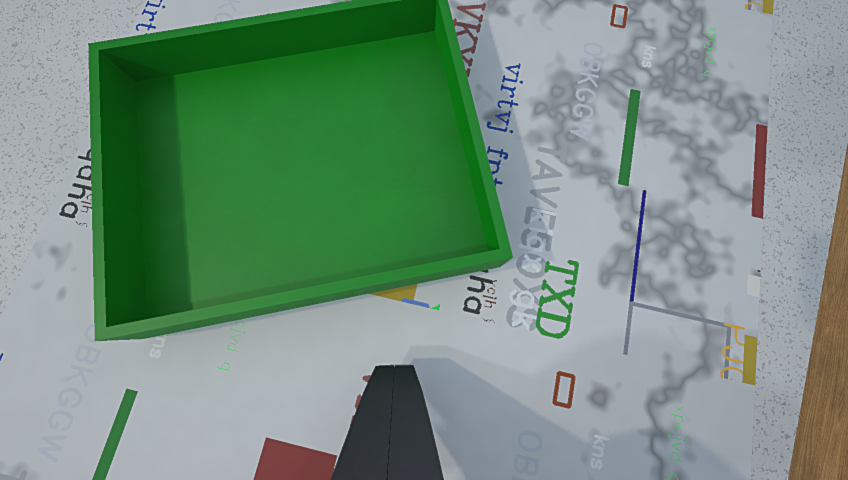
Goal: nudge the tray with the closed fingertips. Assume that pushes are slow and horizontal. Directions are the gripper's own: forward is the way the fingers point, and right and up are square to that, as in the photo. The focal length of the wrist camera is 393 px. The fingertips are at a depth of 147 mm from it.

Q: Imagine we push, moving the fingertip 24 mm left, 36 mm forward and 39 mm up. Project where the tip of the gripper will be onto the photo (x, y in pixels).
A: (335, 235)

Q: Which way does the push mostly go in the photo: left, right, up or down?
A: up

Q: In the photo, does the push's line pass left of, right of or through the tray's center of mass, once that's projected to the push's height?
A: Through it

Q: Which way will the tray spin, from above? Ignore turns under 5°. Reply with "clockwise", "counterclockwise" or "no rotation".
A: no rotation
